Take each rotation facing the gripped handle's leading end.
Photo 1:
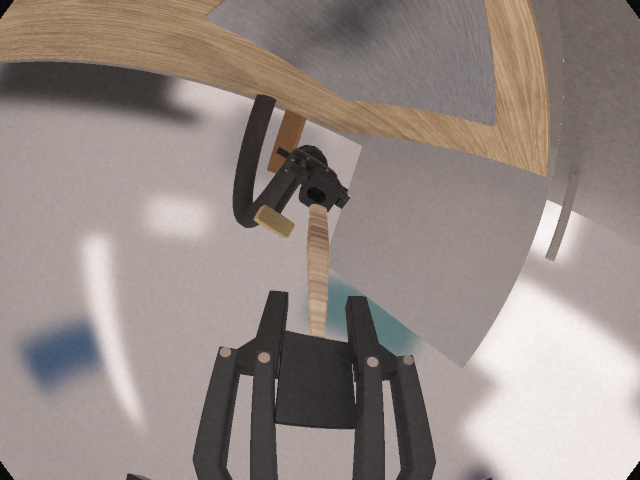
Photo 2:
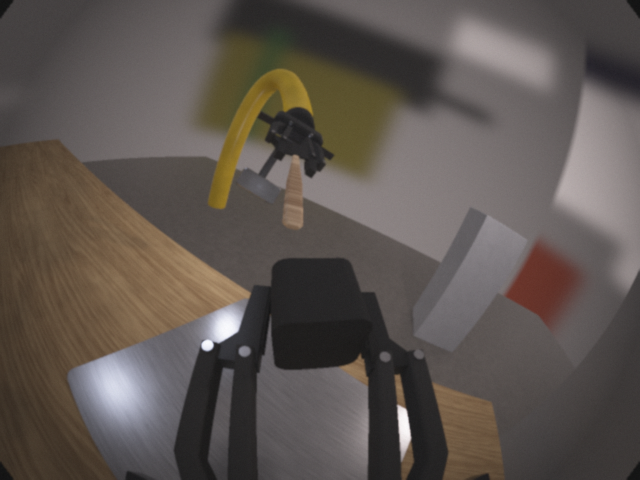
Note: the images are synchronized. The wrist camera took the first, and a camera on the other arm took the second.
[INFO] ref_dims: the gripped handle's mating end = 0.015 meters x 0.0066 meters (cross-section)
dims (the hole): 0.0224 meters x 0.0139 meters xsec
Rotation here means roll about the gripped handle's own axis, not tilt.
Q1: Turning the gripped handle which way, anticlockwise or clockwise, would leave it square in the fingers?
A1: Clockwise

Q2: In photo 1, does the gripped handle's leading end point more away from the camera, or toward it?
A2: Away

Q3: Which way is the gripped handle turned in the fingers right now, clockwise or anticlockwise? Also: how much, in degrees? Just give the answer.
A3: 15° anticlockwise
